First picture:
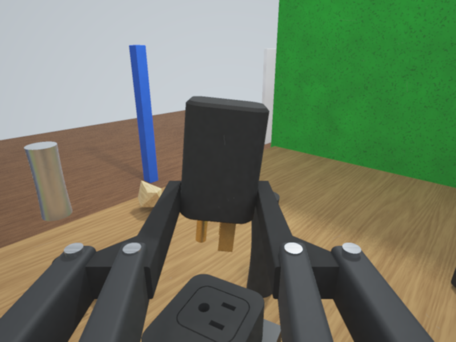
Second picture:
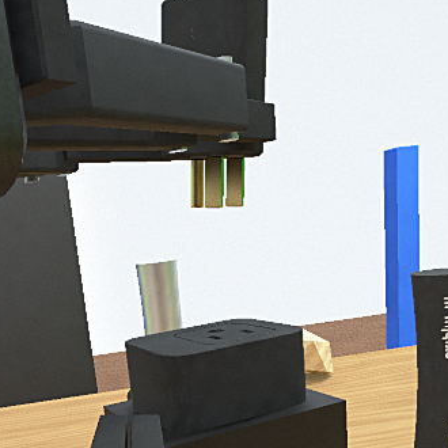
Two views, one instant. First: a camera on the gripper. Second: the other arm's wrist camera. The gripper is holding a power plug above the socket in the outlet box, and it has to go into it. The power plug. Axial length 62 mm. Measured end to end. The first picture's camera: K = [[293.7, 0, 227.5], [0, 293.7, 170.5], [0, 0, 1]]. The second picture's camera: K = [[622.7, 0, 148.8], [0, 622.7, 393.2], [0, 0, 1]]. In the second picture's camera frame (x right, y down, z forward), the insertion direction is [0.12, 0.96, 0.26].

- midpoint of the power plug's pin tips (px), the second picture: (211, 207)
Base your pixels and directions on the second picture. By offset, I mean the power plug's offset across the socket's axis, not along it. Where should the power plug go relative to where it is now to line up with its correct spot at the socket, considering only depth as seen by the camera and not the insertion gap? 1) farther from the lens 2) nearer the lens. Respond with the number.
1
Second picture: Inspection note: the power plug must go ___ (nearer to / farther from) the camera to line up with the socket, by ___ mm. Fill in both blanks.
Farther from, 2 mm
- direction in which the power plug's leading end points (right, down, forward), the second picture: [0.02, 0.95, 0.31]
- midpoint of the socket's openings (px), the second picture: (223, 332)
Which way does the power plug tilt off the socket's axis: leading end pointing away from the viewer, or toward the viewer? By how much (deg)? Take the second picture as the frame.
2° away
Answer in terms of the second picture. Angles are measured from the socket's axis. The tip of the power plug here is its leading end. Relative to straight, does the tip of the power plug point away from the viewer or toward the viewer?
away
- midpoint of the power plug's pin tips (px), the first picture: (213, 241)
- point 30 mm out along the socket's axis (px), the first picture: (212, 263)
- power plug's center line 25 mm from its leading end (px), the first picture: (219, 190)
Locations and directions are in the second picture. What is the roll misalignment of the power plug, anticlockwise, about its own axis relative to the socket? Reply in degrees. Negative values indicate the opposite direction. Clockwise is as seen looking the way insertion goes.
27
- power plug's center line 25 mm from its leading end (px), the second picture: (212, 127)
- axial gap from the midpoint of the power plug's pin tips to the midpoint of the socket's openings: 0.043 m
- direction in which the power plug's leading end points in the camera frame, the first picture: [-0.10, 0.94, 0.34]
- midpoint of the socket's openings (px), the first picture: (213, 311)
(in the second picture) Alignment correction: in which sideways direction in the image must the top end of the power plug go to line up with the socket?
Left
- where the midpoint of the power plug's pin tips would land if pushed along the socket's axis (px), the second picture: (222, 333)
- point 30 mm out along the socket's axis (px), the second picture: (216, 247)
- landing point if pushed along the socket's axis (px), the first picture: (215, 314)
